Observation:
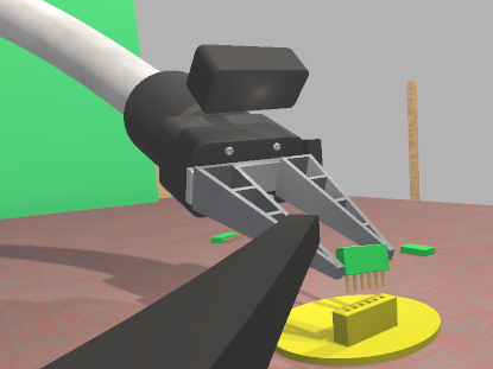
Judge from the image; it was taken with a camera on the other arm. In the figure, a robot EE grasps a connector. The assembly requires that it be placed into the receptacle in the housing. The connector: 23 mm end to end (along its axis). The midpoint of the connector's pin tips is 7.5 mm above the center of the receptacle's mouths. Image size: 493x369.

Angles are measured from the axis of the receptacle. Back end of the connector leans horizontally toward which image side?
Left

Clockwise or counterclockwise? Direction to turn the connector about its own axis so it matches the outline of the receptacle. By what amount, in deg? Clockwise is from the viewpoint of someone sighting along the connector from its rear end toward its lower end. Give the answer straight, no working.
0°

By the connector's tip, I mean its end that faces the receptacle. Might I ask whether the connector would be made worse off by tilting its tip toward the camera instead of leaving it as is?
Yes

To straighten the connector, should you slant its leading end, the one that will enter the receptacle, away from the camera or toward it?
away

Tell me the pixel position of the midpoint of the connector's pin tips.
[367, 289]

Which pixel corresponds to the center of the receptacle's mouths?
[365, 303]

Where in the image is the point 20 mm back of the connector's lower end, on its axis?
[362, 251]

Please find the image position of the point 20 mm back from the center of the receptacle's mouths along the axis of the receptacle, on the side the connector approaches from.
[363, 266]

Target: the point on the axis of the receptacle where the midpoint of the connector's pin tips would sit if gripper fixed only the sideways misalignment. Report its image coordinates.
[364, 289]

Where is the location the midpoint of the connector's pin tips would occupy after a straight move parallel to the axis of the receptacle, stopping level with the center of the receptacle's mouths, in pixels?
[367, 303]
